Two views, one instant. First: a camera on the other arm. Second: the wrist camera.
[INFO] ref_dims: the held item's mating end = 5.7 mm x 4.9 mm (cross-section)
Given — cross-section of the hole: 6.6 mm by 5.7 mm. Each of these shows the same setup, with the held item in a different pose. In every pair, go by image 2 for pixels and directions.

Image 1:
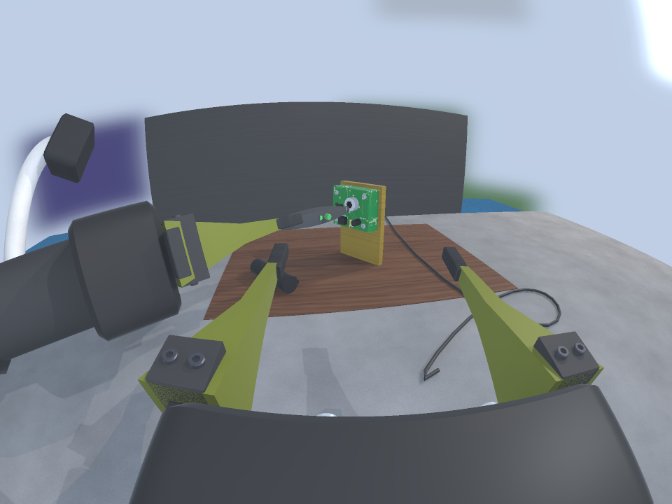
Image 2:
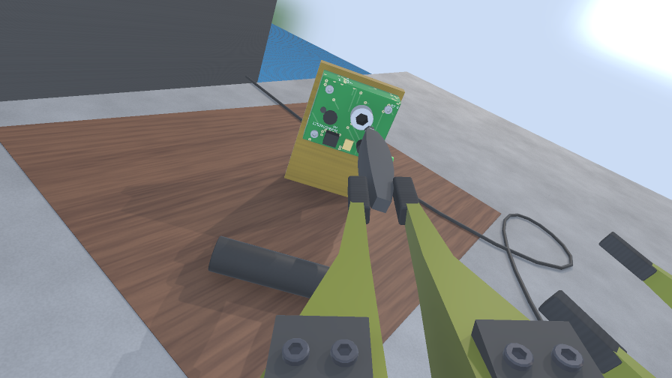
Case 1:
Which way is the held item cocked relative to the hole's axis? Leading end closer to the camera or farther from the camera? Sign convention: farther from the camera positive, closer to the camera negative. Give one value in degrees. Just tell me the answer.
0.5

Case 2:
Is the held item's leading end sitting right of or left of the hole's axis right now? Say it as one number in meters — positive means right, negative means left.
0.003

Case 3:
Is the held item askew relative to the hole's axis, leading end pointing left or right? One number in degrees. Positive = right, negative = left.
-0.1

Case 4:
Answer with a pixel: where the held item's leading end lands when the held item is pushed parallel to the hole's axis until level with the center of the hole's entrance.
(368, 125)

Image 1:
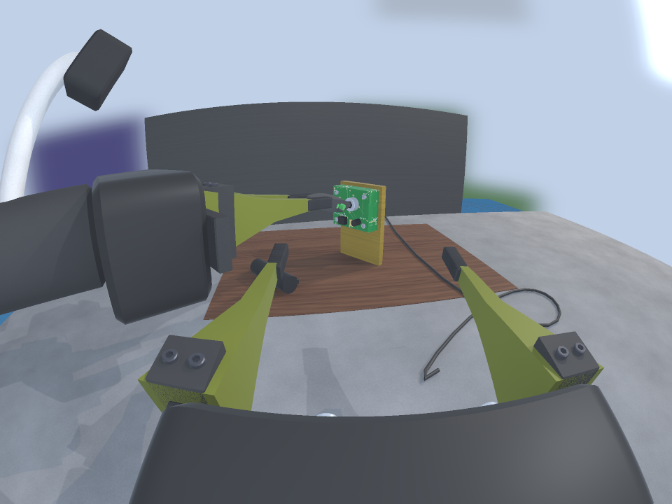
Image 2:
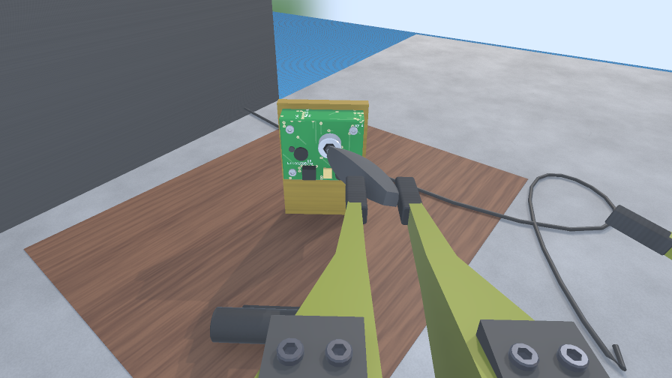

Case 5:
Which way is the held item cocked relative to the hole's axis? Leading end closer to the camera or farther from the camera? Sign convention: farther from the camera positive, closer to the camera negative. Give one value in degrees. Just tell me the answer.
15.3

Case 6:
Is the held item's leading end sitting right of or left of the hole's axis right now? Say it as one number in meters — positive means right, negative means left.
0.000

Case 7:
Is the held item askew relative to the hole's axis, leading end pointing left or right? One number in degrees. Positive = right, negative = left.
-18.4

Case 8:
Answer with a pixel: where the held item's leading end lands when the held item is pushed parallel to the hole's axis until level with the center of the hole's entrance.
(330, 148)

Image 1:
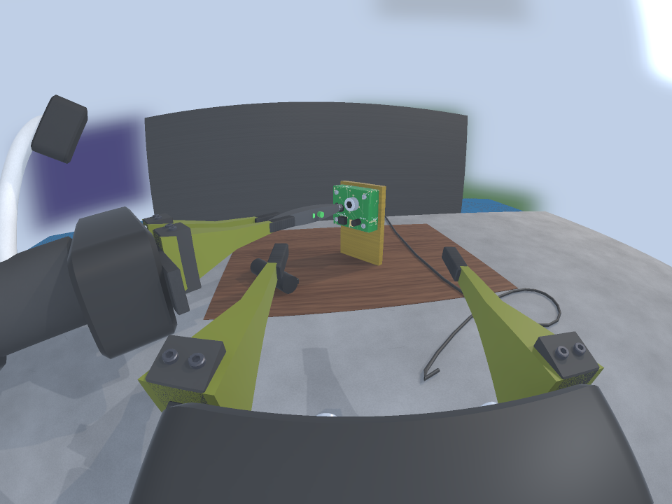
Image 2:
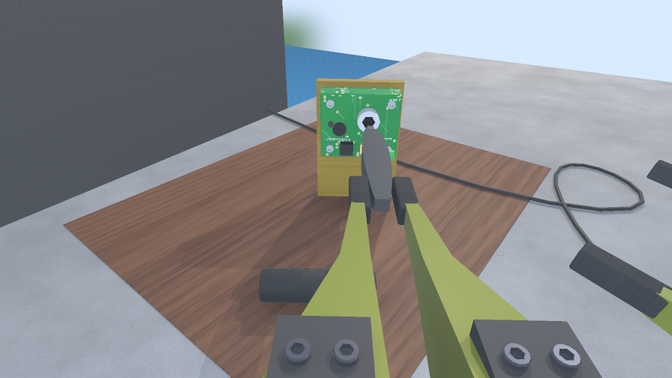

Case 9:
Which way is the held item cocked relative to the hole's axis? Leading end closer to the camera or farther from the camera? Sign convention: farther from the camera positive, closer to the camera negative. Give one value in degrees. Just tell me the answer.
0.0

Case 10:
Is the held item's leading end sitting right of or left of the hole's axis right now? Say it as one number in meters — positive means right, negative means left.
0.000

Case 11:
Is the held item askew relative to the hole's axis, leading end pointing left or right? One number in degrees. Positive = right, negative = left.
0.0

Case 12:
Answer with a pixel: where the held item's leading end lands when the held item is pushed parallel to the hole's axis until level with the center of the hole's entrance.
(368, 122)
